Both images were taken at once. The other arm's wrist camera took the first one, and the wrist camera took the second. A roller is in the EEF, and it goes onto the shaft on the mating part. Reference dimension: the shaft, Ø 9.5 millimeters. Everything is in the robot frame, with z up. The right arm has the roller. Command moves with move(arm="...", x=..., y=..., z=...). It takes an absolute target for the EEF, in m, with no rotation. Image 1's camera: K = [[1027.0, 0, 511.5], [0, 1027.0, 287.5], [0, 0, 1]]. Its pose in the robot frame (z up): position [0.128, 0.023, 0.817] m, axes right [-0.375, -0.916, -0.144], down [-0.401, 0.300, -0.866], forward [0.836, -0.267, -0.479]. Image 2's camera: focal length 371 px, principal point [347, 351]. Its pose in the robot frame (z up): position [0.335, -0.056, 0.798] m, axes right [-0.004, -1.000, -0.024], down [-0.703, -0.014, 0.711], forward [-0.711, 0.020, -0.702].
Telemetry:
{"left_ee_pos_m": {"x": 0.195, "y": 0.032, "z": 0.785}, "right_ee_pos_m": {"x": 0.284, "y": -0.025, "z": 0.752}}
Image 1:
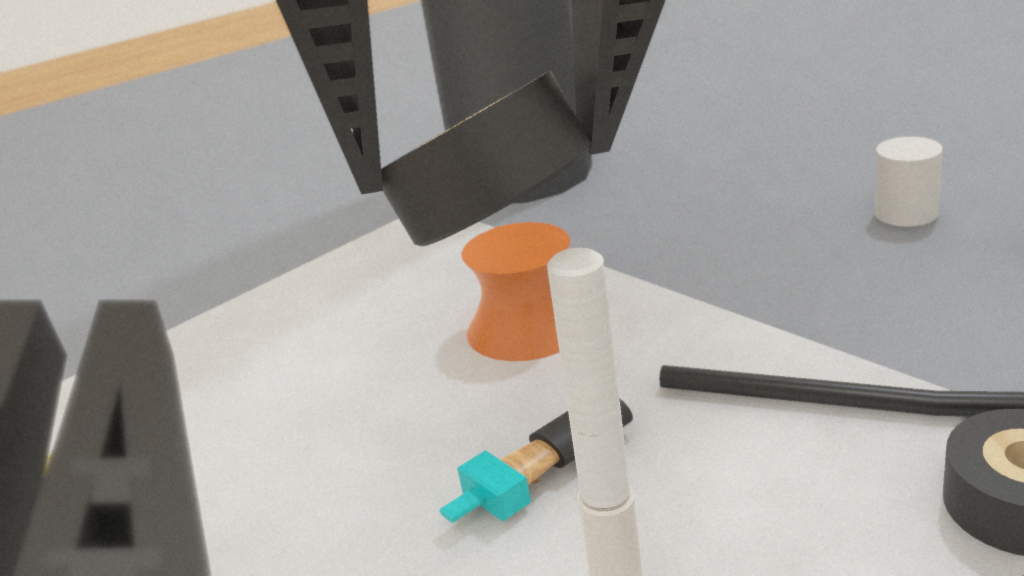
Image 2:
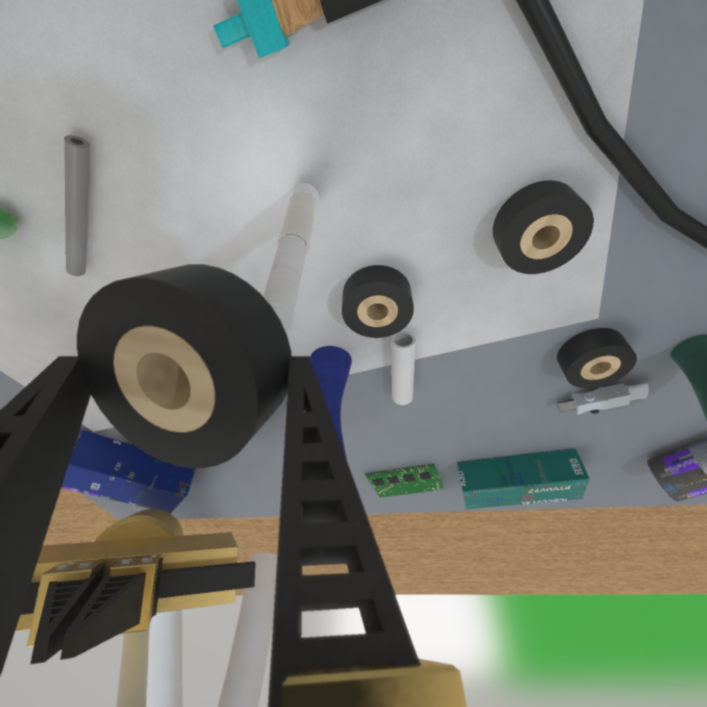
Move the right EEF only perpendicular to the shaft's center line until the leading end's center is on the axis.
move(arm="right", x=0.273, y=-0.032, z=0.752)

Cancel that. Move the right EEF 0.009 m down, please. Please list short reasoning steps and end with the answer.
Now at {"x": 0.284, "y": -0.025, "z": 0.752}
Move by {"x": 0.000, "y": 0.000, "z": -0.009}
x: 0.284 + 0.000 = 0.284
y: -0.025 + 0.000 = -0.025
z: 0.752 - 0.009 = 0.743
So: move(arm="right", x=0.284, y=-0.025, z=0.743)
